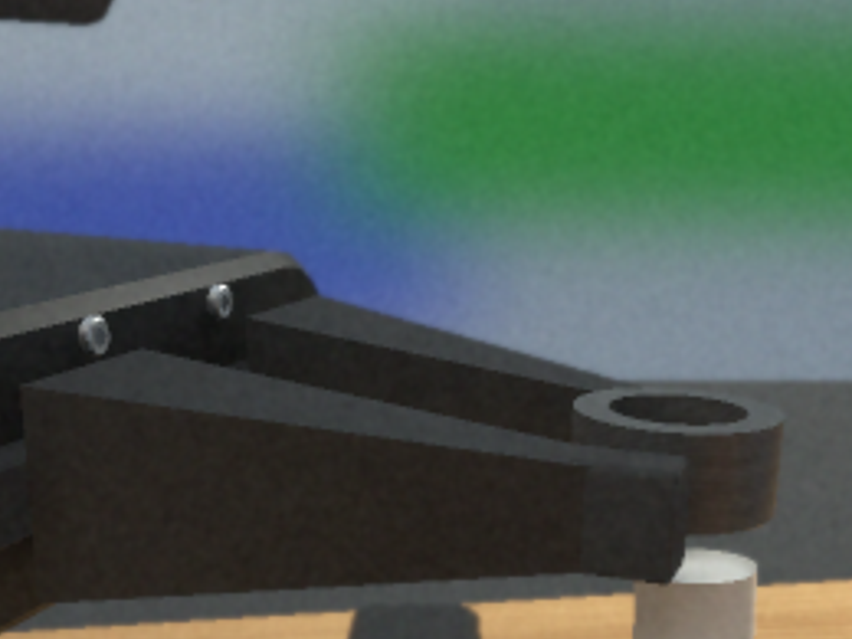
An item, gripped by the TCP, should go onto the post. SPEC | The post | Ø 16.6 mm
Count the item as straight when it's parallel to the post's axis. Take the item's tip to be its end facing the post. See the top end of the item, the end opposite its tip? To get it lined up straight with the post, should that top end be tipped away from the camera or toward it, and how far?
Away from the camera, 2 degrees.

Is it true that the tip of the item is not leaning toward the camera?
Yes

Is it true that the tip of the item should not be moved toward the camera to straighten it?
No

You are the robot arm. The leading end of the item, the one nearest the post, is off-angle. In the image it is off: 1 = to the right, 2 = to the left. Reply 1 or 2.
2

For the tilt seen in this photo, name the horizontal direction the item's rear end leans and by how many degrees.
Right, 3°

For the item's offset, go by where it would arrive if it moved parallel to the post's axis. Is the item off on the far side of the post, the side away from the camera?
No

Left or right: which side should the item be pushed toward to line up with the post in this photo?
right

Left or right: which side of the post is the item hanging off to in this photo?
left

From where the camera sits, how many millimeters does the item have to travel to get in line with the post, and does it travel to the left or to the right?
3.5 mm, to the right
